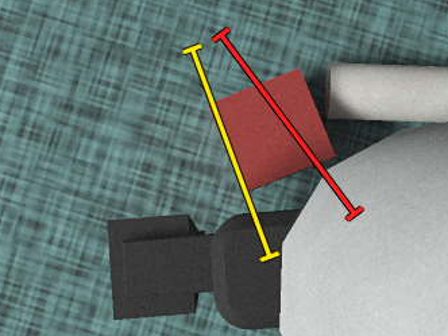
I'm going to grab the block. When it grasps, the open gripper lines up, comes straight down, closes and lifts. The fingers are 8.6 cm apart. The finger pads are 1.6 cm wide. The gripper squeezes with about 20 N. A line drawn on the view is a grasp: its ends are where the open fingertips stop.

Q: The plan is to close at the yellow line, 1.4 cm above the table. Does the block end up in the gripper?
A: Yes.
